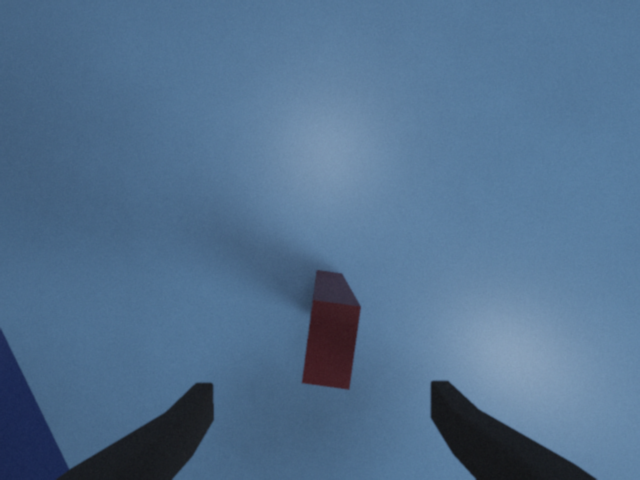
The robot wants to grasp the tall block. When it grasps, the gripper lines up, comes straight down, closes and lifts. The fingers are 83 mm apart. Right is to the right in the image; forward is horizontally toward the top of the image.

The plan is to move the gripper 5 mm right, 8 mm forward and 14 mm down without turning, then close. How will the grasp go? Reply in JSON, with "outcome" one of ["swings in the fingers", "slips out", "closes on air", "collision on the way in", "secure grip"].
{"outcome": "secure grip"}

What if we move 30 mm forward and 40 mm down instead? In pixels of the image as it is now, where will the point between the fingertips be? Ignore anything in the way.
[321, 302]

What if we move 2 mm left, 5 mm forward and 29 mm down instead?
[317, 361]

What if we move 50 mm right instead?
[454, 401]
